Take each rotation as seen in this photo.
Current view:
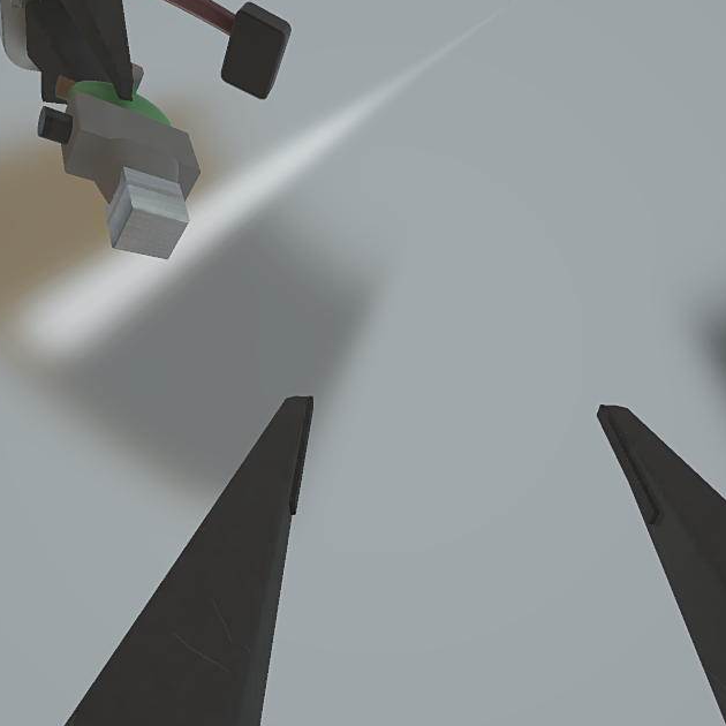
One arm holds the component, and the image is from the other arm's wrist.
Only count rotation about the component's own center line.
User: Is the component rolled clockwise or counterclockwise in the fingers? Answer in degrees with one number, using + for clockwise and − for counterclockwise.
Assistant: +14
